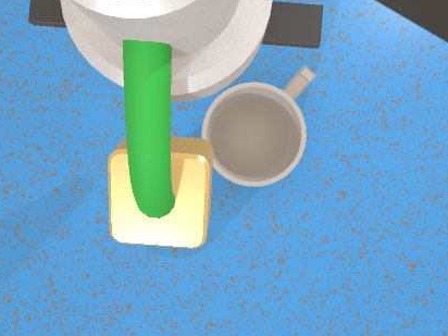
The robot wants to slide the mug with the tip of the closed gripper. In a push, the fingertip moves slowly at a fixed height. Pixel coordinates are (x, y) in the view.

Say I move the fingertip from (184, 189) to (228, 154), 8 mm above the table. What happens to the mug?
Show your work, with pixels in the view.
In the view, it goes mostly right.
The center of mass is at (255, 131).
The push's line passes through the center of mass.
Pushing right, through the center of mass, slides it with almost no turn.
Answer: It slides along with almost no turn.
